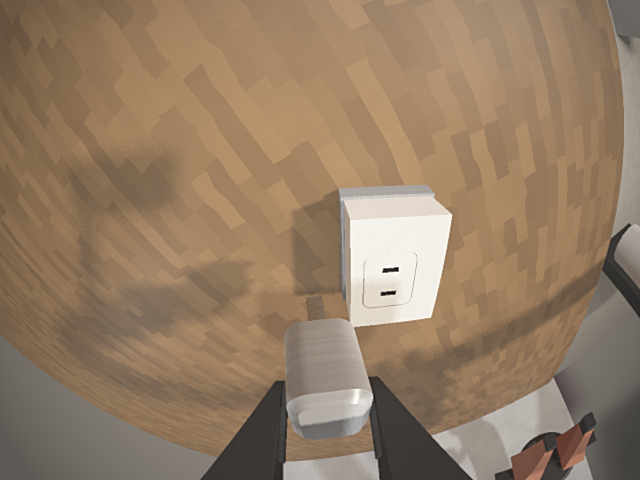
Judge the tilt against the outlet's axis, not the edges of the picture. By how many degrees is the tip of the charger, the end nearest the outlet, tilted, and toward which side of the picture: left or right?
4° to the left
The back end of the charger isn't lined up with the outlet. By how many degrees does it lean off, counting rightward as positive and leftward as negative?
+4°
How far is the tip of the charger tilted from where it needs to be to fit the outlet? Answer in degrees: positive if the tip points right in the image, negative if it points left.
-4°
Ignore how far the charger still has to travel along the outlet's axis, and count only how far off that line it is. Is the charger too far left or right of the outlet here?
left
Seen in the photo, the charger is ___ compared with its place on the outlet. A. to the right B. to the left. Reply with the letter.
B
